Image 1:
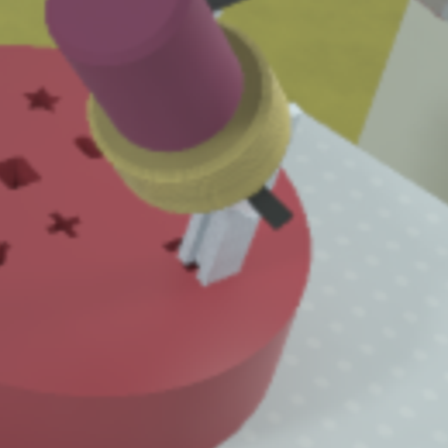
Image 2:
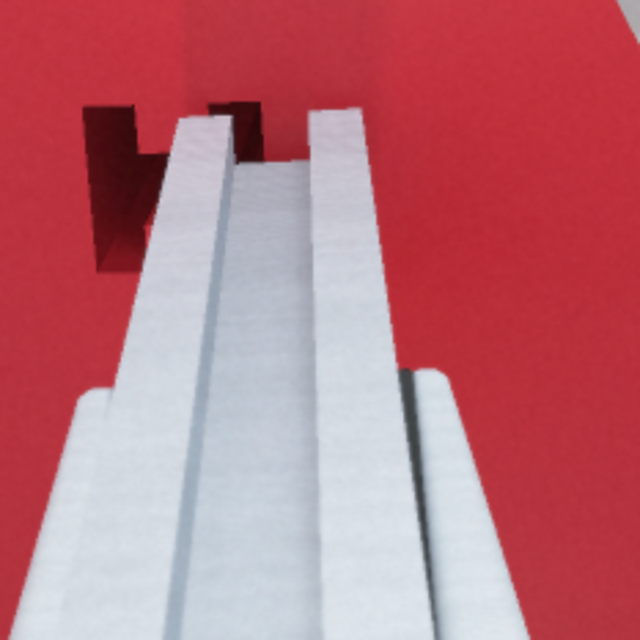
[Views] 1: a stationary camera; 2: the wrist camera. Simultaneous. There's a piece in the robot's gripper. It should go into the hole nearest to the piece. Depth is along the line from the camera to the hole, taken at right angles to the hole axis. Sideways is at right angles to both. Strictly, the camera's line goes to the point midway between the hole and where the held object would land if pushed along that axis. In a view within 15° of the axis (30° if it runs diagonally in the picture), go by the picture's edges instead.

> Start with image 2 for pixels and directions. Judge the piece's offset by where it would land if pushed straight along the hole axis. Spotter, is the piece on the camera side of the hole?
Yes

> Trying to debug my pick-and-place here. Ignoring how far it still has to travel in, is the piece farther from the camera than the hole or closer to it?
Closer

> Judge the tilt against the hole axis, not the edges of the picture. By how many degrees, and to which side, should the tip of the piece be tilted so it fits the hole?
5° to the right

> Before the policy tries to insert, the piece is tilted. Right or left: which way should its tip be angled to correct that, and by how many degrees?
Right, 5 degrees

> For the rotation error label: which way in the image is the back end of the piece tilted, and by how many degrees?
Right, 5°

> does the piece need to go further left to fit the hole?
yes
